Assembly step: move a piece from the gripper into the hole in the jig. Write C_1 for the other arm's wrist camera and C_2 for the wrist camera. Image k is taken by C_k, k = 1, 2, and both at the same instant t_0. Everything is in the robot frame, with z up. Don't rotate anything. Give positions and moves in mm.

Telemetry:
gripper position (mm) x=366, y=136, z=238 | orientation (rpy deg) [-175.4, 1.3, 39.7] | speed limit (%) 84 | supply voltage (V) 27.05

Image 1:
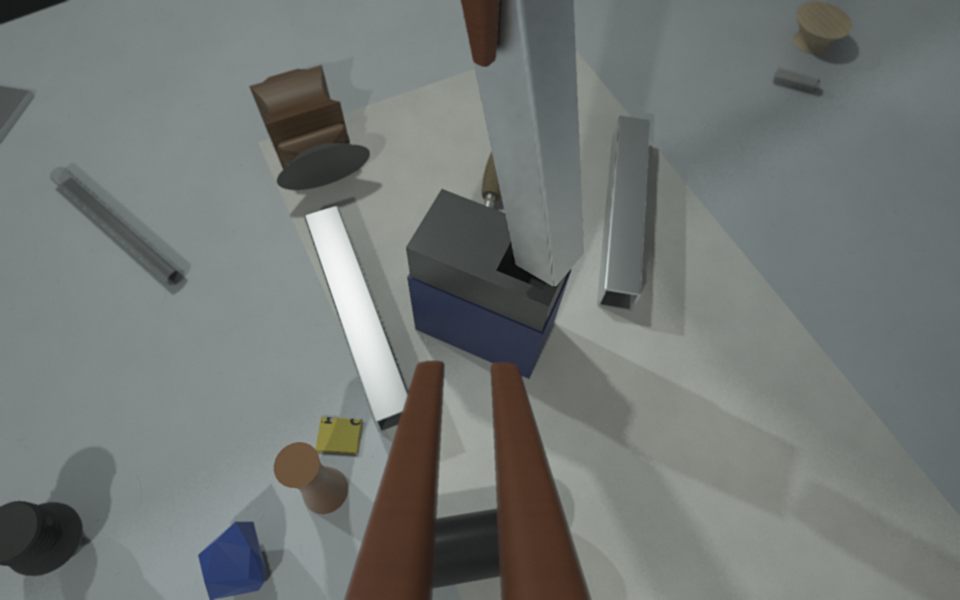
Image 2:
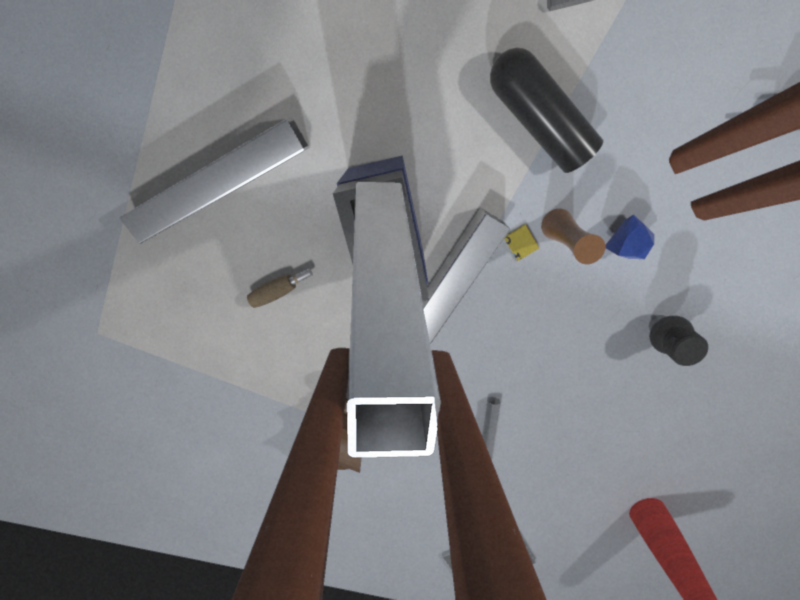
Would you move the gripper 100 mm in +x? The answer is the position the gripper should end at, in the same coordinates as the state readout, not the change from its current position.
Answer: x=466, y=136, z=238
